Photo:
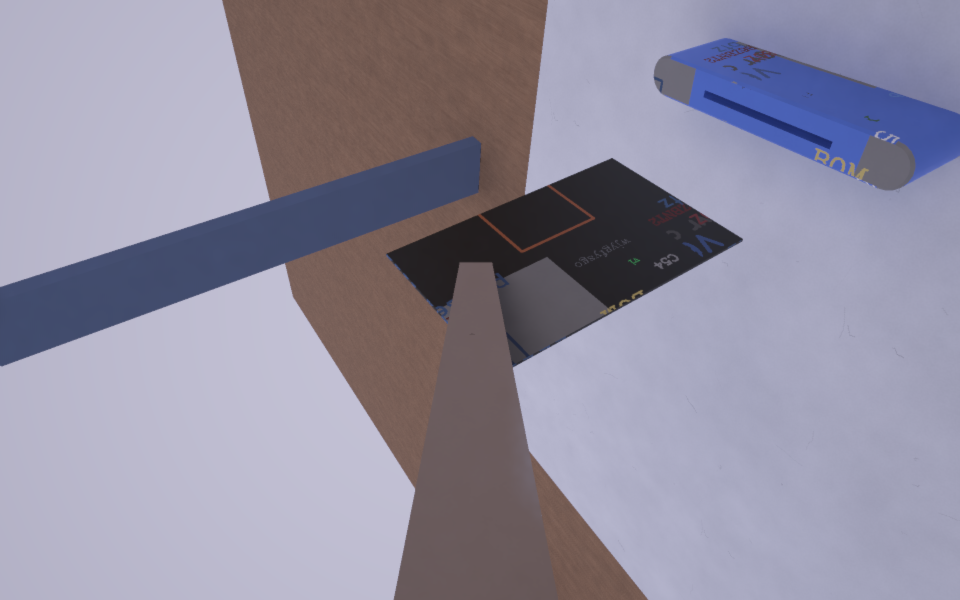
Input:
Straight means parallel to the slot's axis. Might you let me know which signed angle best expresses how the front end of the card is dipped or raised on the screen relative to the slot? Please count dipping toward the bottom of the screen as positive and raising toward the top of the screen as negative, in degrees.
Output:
-2°

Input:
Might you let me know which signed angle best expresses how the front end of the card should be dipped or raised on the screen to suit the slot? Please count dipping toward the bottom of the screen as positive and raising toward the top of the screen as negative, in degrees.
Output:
+2°

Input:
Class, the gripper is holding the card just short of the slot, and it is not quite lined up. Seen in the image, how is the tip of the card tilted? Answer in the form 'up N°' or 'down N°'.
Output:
up 2°

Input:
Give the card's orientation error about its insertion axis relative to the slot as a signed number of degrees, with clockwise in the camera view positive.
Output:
2°

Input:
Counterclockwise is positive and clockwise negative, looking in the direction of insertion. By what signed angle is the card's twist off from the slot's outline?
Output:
-2°

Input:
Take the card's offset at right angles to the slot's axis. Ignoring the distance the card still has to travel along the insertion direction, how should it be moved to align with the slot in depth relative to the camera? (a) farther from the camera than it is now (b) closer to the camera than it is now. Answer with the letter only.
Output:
a

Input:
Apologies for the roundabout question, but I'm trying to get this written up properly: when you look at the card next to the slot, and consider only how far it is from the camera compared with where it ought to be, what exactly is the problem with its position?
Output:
It's too close to the camera

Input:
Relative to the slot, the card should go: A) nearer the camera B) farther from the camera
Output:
B

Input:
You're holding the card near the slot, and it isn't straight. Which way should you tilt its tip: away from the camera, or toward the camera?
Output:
away

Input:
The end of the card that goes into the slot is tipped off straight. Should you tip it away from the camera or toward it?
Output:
away

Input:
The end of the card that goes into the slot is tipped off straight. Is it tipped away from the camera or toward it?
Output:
toward

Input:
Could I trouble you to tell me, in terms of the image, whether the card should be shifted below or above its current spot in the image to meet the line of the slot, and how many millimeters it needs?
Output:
Above, 13 mm
